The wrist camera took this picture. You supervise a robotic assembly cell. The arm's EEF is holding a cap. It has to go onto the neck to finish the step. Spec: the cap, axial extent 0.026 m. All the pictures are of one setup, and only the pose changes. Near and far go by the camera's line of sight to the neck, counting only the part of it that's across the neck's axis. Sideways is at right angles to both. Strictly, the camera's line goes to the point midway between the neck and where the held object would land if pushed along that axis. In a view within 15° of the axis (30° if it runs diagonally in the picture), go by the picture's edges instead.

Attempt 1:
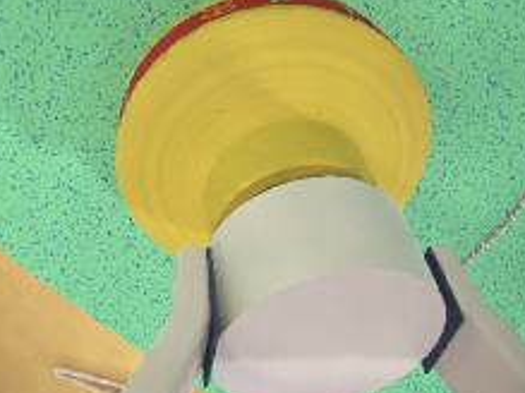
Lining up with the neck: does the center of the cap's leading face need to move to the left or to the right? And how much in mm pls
0 mm
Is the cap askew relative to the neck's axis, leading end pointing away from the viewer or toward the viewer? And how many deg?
1° toward
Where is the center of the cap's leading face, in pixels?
x=307, y=259
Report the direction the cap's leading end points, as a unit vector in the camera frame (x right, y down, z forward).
[0.01, -0.61, 0.79]

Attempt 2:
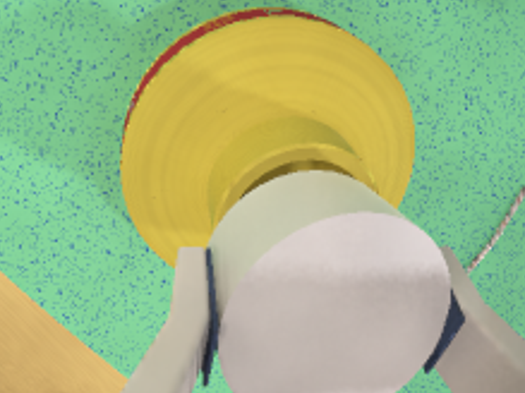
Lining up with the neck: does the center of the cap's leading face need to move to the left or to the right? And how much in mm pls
4 mm right
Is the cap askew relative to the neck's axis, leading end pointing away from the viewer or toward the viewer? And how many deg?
9° away
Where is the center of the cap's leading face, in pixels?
x=303, y=270
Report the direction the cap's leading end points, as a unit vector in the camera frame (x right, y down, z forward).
[-0.04, -0.30, 0.95]

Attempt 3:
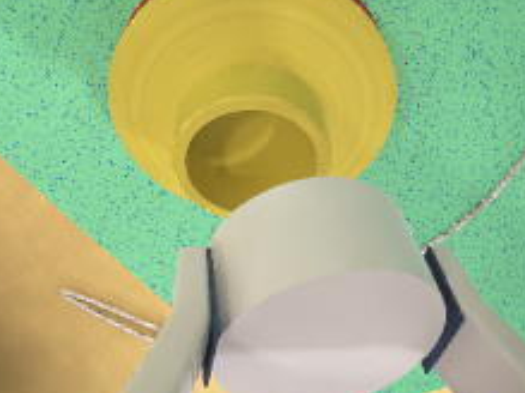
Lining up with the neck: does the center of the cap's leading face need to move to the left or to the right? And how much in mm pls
14 mm left
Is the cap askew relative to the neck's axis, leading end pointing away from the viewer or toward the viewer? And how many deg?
2° away
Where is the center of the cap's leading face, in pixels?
x=307, y=259
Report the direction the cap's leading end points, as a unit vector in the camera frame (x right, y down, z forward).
[0.01, -0.61, 0.79]
